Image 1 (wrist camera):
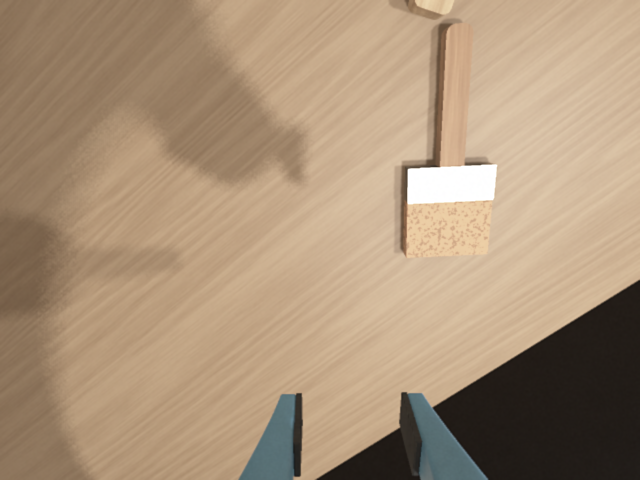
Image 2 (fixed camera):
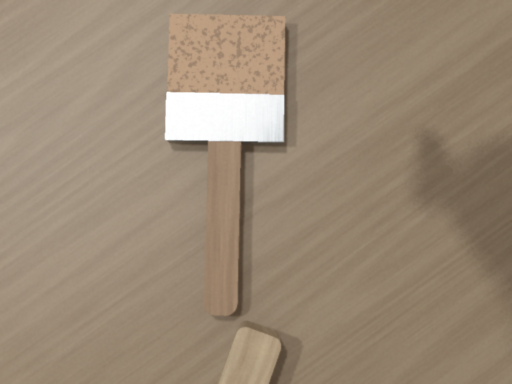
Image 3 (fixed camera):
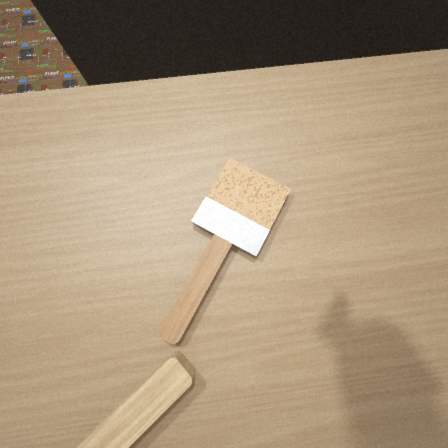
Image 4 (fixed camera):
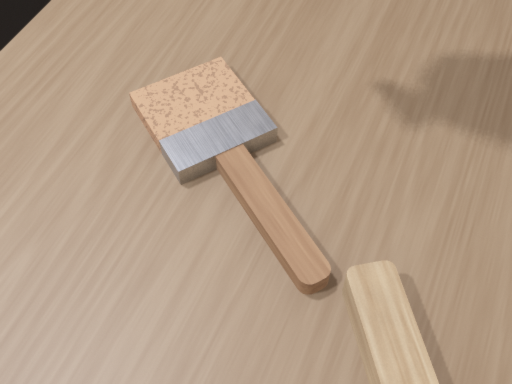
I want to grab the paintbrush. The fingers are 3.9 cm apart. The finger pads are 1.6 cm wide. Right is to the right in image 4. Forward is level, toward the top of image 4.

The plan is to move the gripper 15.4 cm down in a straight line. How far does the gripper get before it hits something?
All the way
